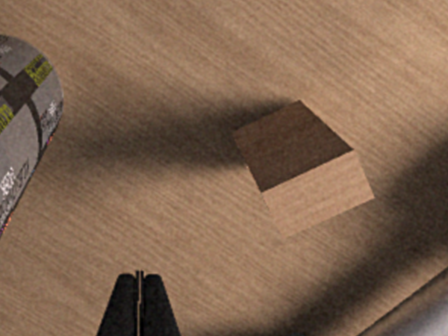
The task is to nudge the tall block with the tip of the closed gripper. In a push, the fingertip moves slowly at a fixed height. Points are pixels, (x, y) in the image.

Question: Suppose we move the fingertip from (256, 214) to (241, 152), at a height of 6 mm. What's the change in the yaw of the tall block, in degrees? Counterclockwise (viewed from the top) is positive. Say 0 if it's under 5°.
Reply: -38
